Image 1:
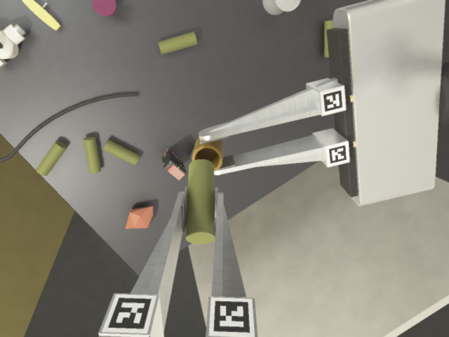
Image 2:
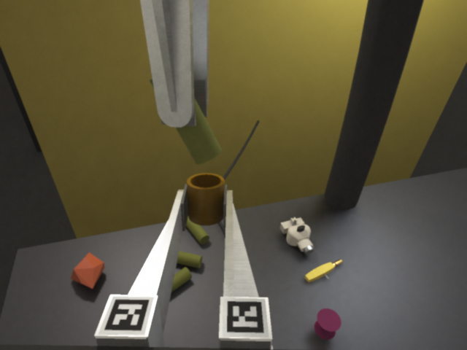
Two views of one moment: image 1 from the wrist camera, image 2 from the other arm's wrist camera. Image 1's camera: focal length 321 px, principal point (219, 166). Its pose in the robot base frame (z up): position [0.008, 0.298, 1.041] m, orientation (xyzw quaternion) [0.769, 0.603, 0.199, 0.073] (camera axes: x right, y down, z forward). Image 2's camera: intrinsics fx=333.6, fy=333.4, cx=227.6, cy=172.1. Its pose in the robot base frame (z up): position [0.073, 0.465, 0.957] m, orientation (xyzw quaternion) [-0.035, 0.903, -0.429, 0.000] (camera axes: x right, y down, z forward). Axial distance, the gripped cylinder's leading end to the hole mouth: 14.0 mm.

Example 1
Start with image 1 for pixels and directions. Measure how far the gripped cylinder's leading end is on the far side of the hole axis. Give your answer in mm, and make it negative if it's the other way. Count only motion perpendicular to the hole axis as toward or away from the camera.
-0.6
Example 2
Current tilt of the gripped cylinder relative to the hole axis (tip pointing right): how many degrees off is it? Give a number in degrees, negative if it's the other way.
-7
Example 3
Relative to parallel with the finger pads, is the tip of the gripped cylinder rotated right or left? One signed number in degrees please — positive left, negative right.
3
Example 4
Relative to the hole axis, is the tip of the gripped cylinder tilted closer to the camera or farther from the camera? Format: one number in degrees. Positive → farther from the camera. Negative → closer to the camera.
-26
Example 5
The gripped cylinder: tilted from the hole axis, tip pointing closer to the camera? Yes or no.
Yes
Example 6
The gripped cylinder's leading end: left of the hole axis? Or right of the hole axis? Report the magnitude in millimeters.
Left, 3.0 mm
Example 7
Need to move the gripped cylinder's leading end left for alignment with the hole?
No
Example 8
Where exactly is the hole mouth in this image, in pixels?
(207, 159)
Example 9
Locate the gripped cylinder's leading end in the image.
(201, 166)
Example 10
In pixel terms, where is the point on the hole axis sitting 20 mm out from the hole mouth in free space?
(205, 172)
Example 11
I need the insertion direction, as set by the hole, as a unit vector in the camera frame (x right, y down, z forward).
[0.03, -0.44, 0.90]
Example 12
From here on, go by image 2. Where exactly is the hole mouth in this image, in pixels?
(205, 180)
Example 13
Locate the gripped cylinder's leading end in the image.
(208, 156)
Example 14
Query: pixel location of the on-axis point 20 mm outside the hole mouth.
(205, 148)
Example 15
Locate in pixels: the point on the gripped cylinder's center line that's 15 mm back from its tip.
(196, 133)
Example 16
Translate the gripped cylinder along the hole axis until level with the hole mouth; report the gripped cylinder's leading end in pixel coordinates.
(209, 178)
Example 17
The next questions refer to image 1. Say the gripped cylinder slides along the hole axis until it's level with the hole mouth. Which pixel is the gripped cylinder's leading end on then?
(203, 158)
